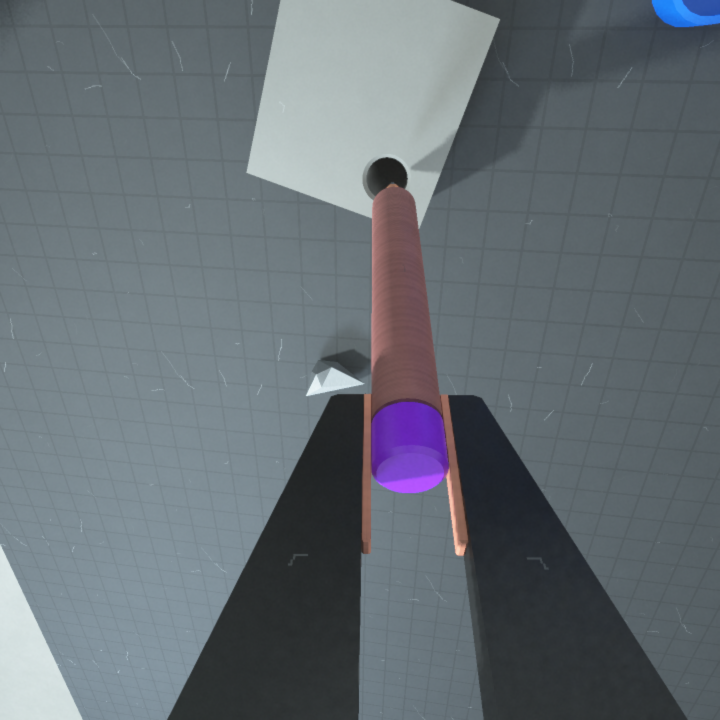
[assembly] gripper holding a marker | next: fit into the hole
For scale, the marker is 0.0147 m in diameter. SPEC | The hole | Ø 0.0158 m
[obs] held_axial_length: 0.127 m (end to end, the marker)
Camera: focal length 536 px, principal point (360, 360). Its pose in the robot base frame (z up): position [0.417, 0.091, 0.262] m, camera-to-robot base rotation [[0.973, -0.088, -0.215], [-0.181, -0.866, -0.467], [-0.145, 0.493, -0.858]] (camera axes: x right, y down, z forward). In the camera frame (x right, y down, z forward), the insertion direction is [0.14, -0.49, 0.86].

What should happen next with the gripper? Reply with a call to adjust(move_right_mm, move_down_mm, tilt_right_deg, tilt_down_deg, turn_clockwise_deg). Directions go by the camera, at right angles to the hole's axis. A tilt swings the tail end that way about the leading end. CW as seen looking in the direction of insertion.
adjust(-3.0, 0.3, -7, -12, 0)
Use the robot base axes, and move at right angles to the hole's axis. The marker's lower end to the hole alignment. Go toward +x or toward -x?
-x
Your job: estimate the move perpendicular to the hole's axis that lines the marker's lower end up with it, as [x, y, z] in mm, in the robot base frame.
[-3.0, 0.3, 0.0]
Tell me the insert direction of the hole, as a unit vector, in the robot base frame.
[0.00, 0.00, -1.00]
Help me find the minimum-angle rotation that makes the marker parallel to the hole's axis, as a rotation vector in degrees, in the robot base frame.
[-14, -5, 0]
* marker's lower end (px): (392, 184)
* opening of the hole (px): (386, 179)
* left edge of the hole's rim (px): (365, 179)
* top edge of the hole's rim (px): (387, 157)
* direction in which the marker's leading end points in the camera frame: [0.02, -0.67, 0.74]
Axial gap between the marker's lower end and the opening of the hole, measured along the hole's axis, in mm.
Unclear when looking along the axis: roughly 4 to 26 mm. A side view would help.
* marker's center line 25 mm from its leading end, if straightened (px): (385, 200)
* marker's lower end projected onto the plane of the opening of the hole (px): (394, 179)
